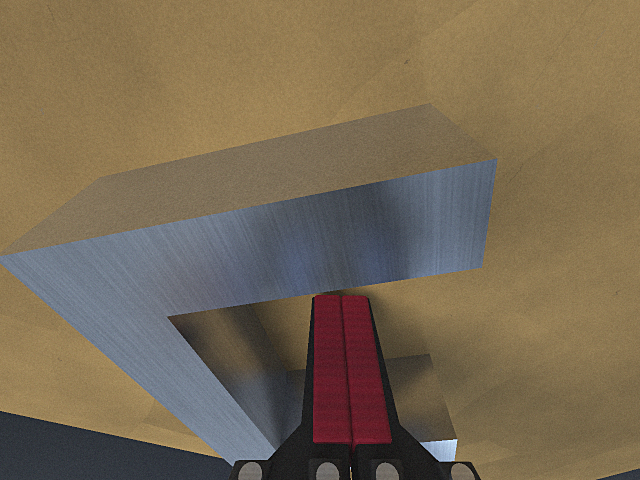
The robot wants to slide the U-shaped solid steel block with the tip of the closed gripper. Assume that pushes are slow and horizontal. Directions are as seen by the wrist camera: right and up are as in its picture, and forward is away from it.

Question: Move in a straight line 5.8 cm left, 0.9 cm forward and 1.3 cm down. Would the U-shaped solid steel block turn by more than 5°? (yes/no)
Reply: no
